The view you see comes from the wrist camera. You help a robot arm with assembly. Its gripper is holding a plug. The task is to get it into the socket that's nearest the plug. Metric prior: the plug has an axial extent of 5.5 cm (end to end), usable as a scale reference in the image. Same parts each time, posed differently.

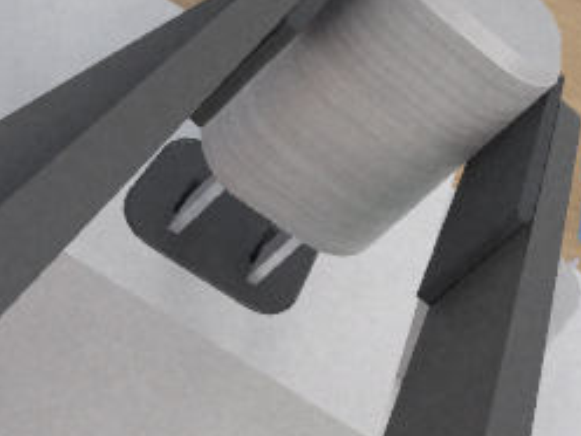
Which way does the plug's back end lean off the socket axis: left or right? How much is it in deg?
2° right
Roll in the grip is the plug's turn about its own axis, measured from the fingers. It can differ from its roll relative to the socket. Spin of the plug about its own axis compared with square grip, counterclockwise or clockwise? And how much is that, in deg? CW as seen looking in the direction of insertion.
4° counterclockwise
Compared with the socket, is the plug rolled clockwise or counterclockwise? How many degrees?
1° counterclockwise
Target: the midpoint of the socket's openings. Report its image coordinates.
(230,222)

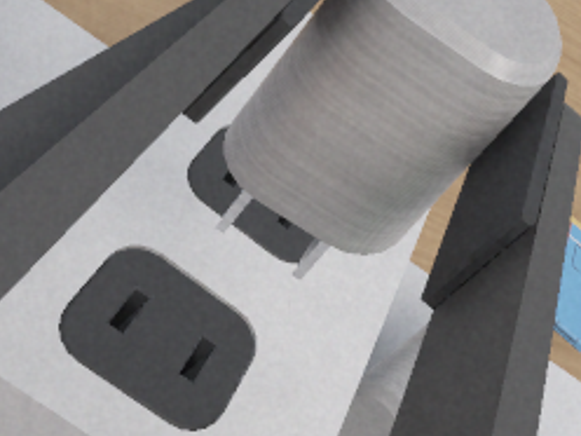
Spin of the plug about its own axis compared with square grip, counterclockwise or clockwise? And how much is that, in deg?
0°
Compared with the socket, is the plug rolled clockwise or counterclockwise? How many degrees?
0°
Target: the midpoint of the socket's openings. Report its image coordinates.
(165,333)

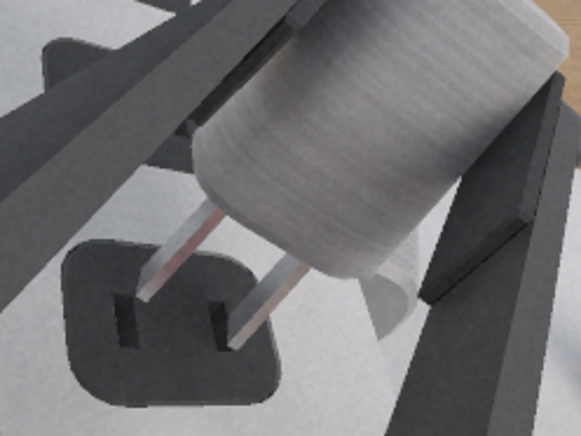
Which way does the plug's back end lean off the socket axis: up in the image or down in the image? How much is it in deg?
3° up
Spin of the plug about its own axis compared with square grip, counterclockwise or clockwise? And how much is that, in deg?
11° counterclockwise
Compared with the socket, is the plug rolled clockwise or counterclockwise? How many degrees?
26° clockwise
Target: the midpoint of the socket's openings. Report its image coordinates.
(177,321)

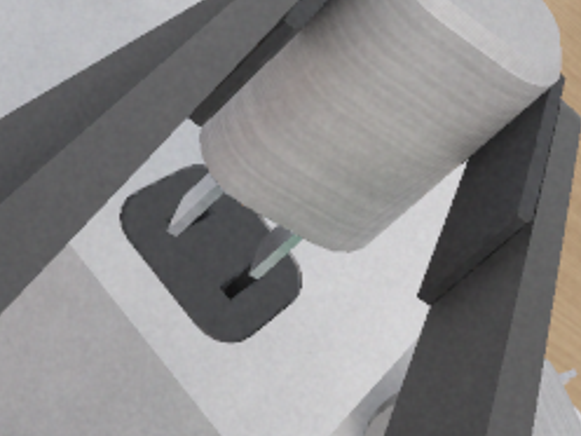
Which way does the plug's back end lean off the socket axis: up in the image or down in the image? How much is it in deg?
0°
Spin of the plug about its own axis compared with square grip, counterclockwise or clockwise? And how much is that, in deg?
11° counterclockwise
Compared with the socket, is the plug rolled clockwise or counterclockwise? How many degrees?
29° counterclockwise
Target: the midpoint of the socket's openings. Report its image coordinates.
(216,248)
